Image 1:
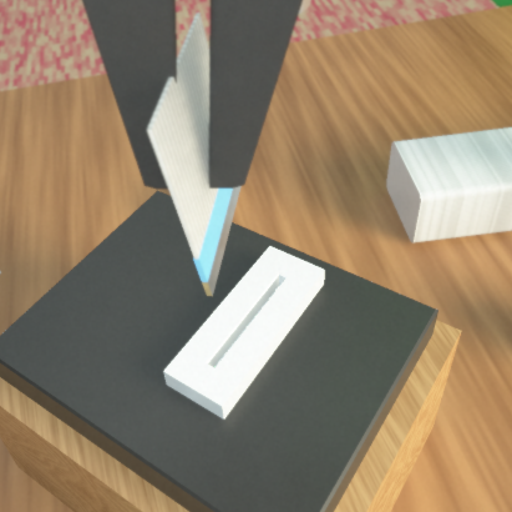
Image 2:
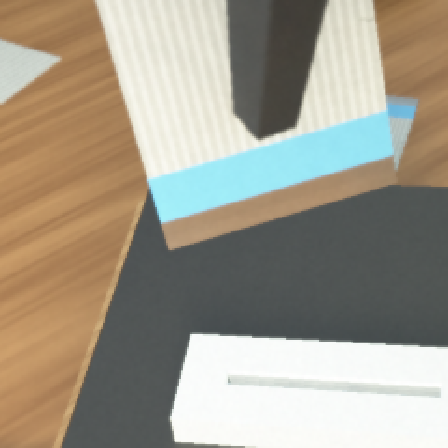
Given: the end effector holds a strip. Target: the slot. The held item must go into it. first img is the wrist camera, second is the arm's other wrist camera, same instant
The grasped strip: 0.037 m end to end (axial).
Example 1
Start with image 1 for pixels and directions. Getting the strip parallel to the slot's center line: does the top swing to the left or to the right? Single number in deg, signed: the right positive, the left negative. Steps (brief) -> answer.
Lower end at (226, 233)
30 mm back along its center line: (187, 103)
If it were straight, that would be at (213, 94)
The difference has a component of 26.6 px to the left
At about 6.56 px/mm, that's 26.6 / 6.56 = 4.1 mm
Its top leans asin(4.1 / 30) = 8° that way, so its lower end points to the right
Answer: 8
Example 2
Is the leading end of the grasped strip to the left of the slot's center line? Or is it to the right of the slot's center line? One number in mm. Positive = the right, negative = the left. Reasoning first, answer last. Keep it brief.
Lower end at (226, 233), slot at (248, 317)
Gap along the axis ≈ 30.3 mm
Pushed straight in, it lands at (235, 333)
Its miss has a component of 14.6 px to the left
Scale that way ≈ 4.6 px/mm
Offset = 14.6 / 4.6 = 3.2 mm
Answer: -3.2
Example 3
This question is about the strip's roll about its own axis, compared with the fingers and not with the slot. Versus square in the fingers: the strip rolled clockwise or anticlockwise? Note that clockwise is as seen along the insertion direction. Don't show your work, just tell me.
Clockwise
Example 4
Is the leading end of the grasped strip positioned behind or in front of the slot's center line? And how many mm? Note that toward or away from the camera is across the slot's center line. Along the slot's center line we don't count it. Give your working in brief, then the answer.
Image 1: lower end at (226, 233), slot at (248, 317)
Image 2: lower end at (283, 213), slot at (332, 383)
Let g be the gap along the axis, d the offset away from image 1's camera, and s the offset to the right in image 1
s ≈ -3.2 mm
In image 1 it looks 15.4 mm out along the axis: 0.61 g + 0.79 d + 0.01 s = 15.4
In image 2 it looks -5.0 mm across the axis (right is positive): 0.86 d + 0.52 s = -5.0
Solving: g = 30.3 mm, d = -3.9 mm
Answer: In front, 3.9 mm
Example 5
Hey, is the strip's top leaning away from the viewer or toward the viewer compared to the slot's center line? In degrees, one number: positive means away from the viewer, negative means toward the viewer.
-3
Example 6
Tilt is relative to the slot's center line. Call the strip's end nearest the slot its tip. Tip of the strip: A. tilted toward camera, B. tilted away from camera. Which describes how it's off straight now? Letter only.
B
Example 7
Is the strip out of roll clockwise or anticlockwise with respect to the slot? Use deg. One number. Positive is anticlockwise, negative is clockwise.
22
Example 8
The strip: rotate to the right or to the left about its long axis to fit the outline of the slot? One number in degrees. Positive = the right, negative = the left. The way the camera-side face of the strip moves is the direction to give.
-22
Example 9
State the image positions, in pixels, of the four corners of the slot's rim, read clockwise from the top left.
(279, 273), (285, 276), (214, 366), (207, 363)
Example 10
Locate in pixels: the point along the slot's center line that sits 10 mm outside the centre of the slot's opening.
(246, 287)
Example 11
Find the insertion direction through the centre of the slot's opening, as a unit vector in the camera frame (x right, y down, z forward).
[0.09, 0.73, 0.68]
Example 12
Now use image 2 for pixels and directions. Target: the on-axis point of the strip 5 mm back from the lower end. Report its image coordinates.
(276, 179)
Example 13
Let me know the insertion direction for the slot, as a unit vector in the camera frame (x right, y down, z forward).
[0.08, 0.79, 0.60]
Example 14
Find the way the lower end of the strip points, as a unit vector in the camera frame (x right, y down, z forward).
[0.19, 0.83, 0.52]
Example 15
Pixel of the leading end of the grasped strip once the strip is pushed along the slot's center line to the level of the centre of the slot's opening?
(295, 380)
